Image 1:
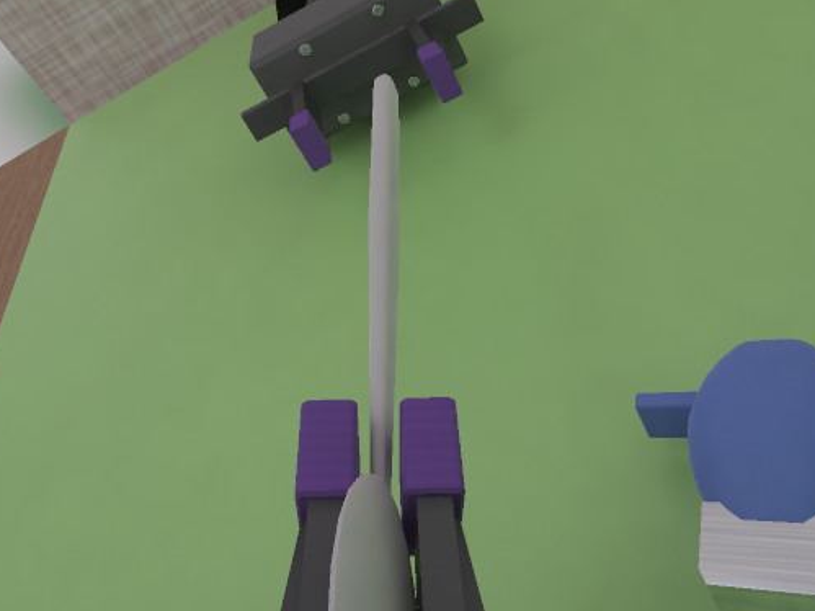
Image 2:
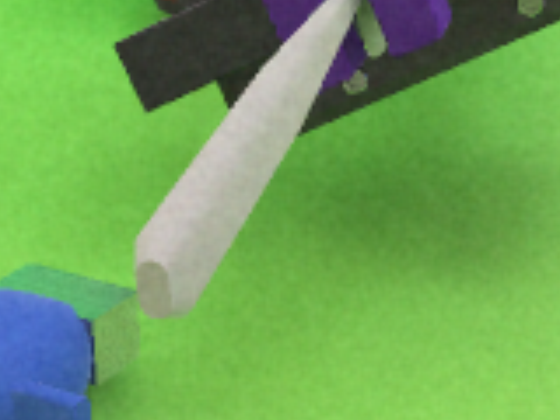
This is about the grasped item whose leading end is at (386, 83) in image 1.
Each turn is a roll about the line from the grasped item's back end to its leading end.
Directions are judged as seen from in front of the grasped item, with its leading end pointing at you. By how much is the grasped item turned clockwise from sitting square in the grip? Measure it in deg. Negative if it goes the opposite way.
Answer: +19.0
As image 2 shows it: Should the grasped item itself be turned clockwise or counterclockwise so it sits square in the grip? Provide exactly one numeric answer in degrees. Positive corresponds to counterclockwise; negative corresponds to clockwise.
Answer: +19.0
